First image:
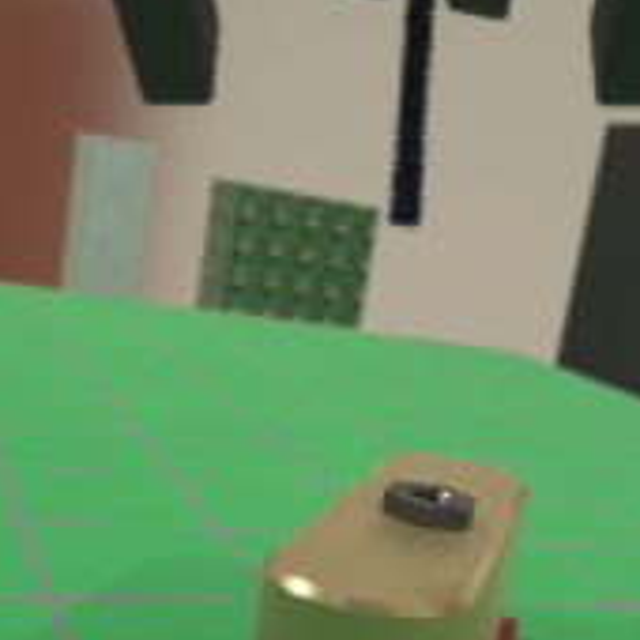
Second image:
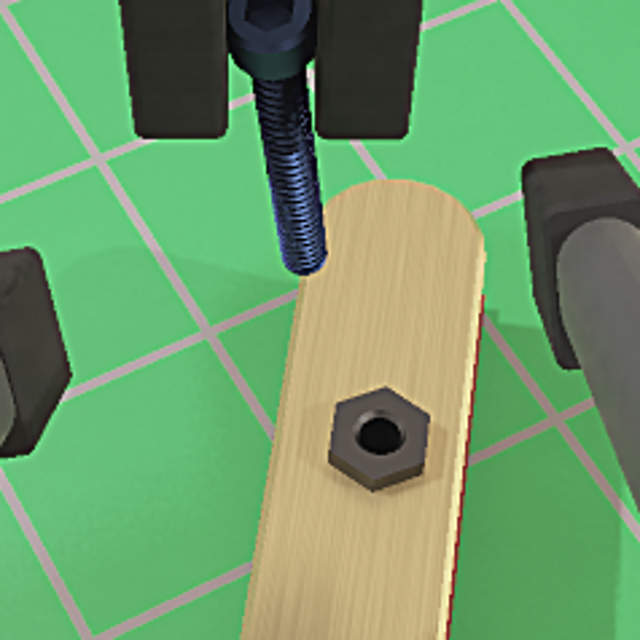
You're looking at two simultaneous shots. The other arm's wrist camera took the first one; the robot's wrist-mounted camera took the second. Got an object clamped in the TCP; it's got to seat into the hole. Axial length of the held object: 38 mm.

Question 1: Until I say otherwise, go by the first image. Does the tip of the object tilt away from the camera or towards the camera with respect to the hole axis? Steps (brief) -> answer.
If it were straight, the object would be seen about 89° from end-on
It's seen about 82° from end-on
Its back end leans 89 - 82 = 7° towards the camera, so its tip points away from the camera
=> Away
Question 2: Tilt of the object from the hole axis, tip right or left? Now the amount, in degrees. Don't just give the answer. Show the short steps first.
Tip at (404, 224)
20 mm back along its center line: (416, 63)
If it were straight, that would be at (432, 67)
The difference has a component of 15.8 px left
At about 7.86 px/mm, that's 15.8 / 7.86 = 2.0 mm
Its back end leans asin(2.0 / 20) = 6° that way, so its tip points right
=> Right, 6°
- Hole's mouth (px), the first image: (431, 494)
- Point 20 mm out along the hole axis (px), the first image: (458, 354)
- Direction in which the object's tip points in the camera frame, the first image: [-0.08, 0.93, 0.36]
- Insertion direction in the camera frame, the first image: [-0.18, 0.95, 0.24]
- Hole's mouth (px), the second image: (379, 432)
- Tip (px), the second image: (304, 256)
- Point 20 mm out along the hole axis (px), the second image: (391, 340)
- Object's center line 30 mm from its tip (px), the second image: (278, 74)
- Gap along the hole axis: 35.7 mm
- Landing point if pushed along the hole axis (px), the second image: (299, 434)
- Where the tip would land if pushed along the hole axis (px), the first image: (359, 481)
